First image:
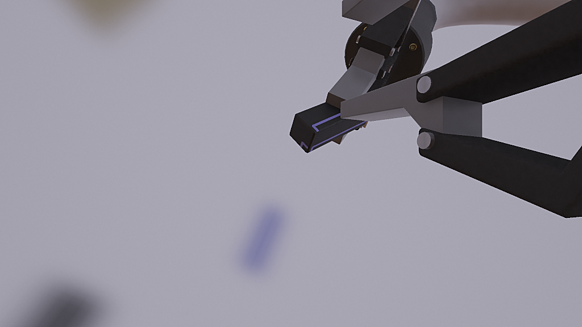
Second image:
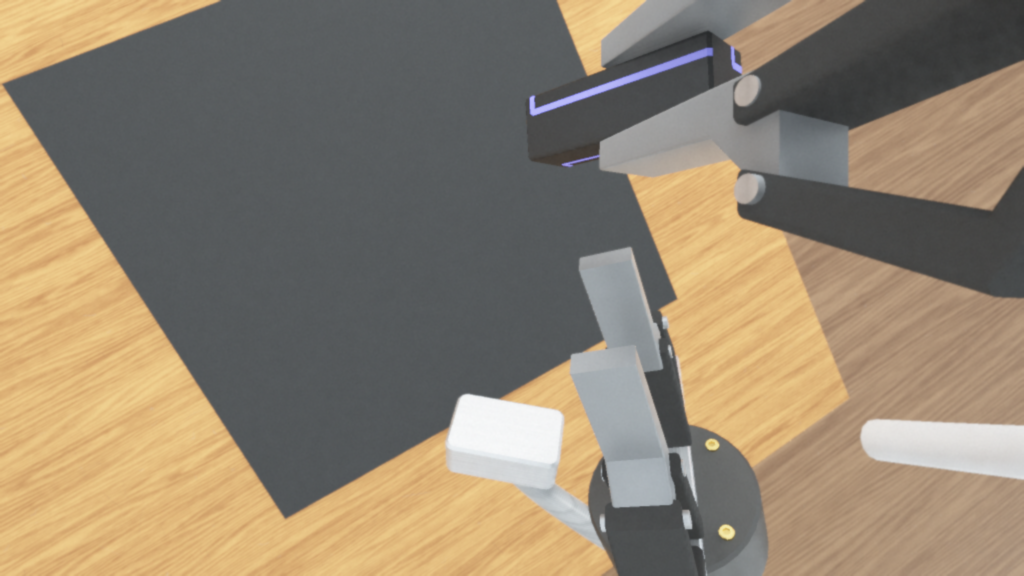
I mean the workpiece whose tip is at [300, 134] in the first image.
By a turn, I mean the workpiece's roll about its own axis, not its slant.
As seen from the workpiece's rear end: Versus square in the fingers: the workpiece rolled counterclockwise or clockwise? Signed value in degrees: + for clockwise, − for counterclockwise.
-5
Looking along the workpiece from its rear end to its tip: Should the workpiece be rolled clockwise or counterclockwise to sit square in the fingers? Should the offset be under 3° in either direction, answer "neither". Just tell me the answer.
Clockwise
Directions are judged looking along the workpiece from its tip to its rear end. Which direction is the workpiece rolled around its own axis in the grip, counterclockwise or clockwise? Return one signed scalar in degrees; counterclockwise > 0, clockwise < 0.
-5
